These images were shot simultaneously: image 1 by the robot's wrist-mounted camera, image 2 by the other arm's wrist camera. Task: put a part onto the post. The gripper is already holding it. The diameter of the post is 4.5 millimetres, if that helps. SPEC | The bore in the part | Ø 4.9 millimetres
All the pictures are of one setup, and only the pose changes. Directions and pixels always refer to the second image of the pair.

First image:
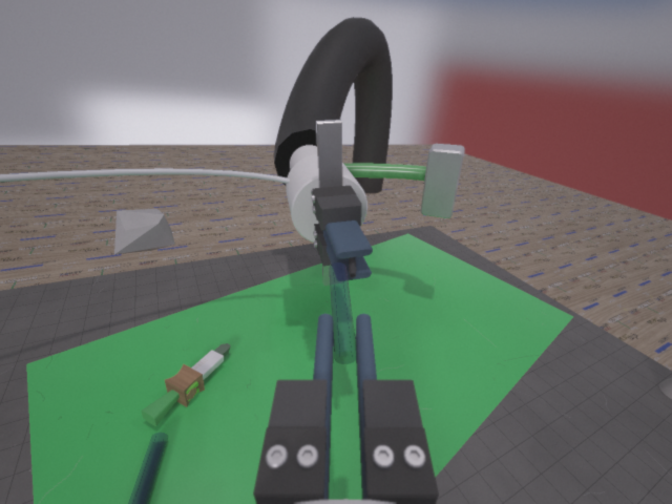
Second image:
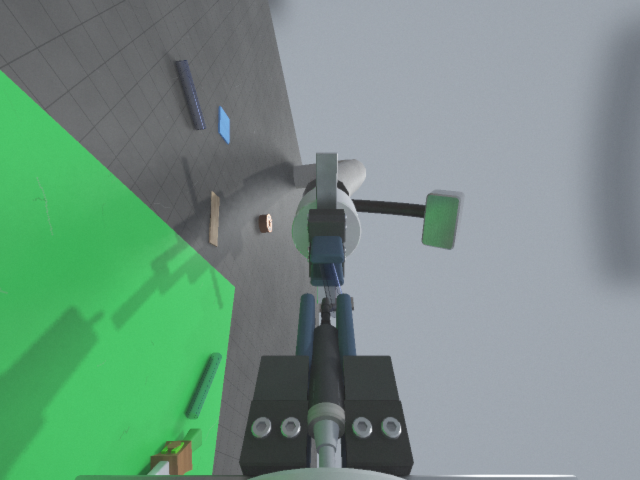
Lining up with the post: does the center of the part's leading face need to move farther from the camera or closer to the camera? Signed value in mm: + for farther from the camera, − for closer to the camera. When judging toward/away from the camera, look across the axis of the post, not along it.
-8.3
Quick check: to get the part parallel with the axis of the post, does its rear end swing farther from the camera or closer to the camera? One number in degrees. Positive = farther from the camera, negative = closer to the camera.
5
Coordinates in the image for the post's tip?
[325, 300]

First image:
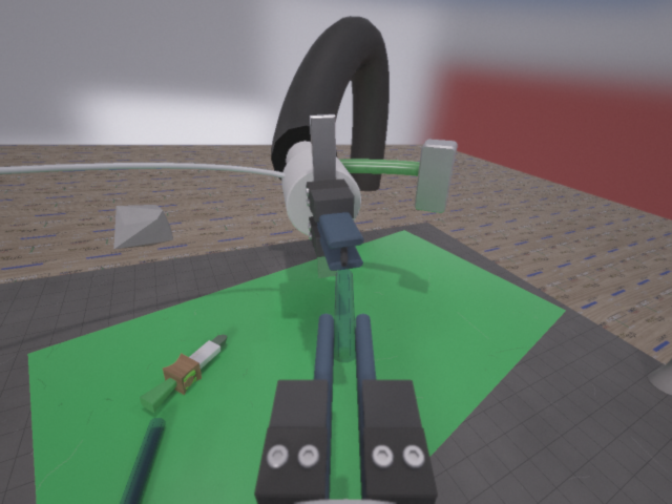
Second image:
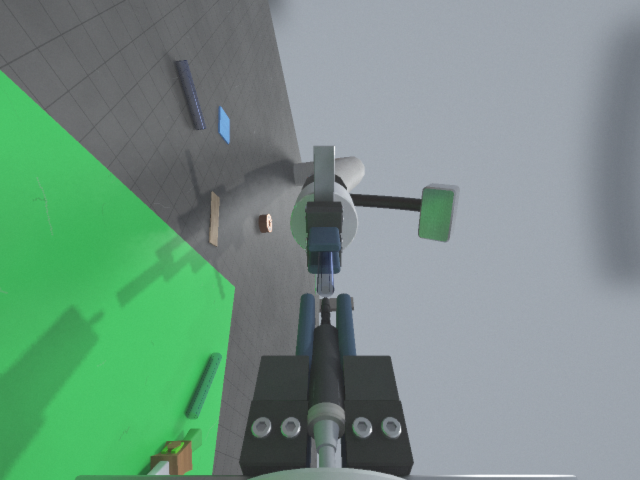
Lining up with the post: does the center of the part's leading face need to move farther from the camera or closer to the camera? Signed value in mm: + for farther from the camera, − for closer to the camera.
0.0
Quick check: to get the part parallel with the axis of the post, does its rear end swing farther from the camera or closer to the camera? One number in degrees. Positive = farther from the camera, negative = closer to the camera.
0
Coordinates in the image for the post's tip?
[325, 300]

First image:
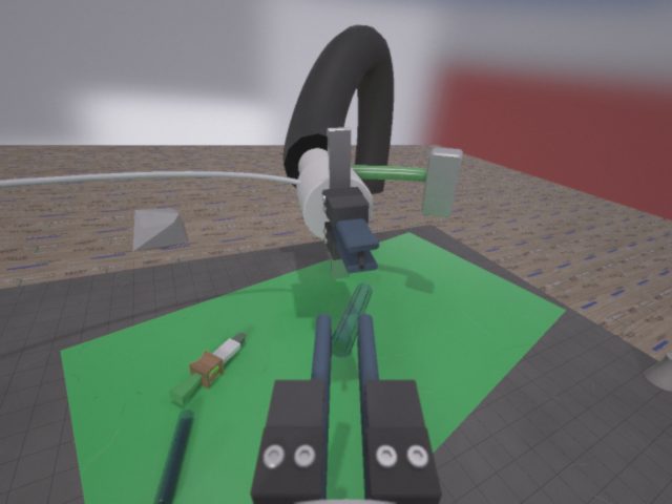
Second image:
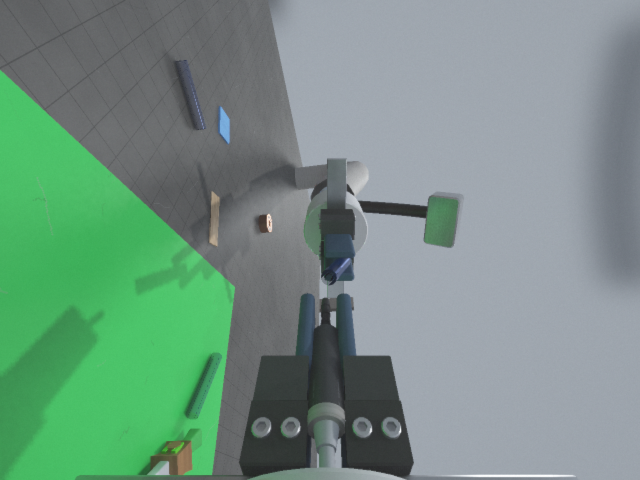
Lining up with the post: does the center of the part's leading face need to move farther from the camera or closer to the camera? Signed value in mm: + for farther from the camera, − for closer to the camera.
0.0
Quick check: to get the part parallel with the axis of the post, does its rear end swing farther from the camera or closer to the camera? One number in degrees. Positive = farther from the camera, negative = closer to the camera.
-14
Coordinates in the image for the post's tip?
[325, 300]

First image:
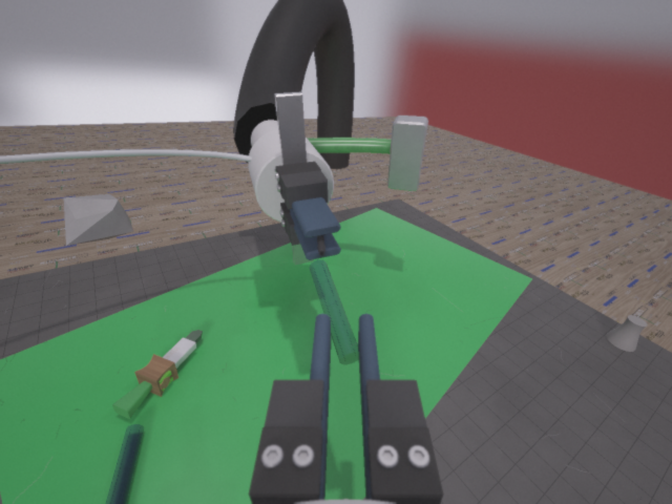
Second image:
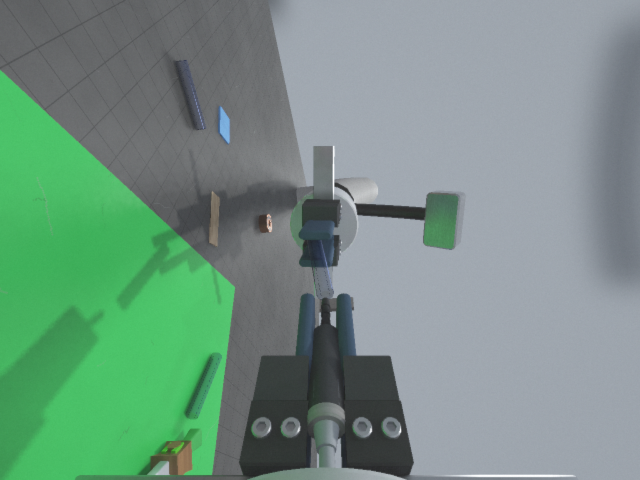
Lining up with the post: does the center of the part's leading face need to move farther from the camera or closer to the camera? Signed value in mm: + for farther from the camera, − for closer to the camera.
-2.6
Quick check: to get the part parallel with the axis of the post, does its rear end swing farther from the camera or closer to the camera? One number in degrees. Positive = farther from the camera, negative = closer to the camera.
12
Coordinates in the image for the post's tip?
[325, 300]
